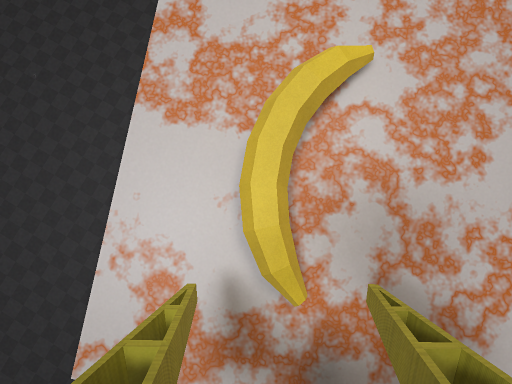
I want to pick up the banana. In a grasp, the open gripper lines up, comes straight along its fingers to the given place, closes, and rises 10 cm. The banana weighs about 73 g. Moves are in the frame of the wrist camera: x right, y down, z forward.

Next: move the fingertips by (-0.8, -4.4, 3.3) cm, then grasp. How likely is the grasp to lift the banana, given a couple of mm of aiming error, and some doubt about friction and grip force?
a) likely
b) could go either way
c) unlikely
a

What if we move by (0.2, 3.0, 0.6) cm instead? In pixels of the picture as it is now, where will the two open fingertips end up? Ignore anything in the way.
(202, 346) and (365, 347)

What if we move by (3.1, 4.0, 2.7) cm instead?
(259, 346) and (403, 347)

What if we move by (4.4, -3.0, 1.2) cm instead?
(284, 228) and (443, 228)

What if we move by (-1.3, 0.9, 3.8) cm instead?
(187, 286) and (322, 286)

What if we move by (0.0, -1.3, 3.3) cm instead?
(207, 251) and (346, 251)

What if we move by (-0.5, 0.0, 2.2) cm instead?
(196, 279) and (344, 279)
